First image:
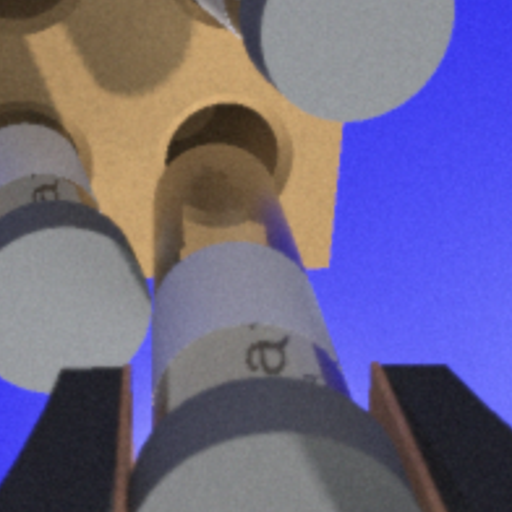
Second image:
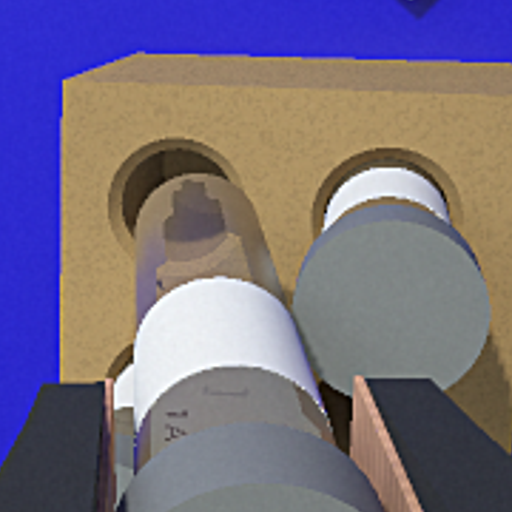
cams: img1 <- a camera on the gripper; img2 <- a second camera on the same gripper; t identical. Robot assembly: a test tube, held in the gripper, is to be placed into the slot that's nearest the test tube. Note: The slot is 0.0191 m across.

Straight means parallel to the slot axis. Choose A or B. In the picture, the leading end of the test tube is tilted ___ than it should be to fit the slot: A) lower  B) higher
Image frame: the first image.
A
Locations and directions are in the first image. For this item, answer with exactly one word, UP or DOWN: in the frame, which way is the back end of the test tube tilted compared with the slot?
UP
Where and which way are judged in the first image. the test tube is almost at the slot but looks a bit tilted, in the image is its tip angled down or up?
its tip is angled down.
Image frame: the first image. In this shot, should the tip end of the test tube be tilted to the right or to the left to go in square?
It should be tilted to the left.
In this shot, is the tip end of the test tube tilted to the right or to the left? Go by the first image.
It's tilted to the right.
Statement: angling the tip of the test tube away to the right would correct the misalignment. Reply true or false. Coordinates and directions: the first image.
false
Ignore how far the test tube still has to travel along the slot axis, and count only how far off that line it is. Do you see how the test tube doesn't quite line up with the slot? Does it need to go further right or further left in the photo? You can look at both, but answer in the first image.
It needs to go further right.
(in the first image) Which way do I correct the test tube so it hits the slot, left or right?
right
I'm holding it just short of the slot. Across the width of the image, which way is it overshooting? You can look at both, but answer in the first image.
To the left.
